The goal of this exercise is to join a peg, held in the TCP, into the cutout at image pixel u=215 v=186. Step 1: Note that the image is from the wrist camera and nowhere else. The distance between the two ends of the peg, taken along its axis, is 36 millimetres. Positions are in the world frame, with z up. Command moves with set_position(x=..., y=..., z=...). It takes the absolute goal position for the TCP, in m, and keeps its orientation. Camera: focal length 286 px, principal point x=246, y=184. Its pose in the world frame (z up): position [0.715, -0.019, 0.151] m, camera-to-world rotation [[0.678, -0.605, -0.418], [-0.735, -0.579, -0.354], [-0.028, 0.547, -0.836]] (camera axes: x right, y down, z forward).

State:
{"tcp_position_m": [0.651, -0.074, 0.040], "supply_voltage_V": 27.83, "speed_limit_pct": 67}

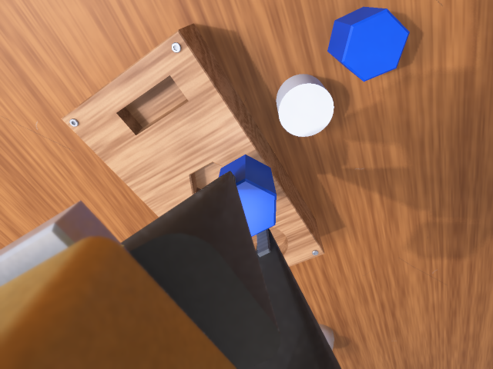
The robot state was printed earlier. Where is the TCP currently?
[0.651, -0.074, 0.040]
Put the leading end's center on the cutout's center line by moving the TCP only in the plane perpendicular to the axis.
set_position(x=0.629, y=-0.067, z=0.040)
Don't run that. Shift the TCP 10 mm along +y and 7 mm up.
set_position(x=0.651, y=-0.064, z=0.047)
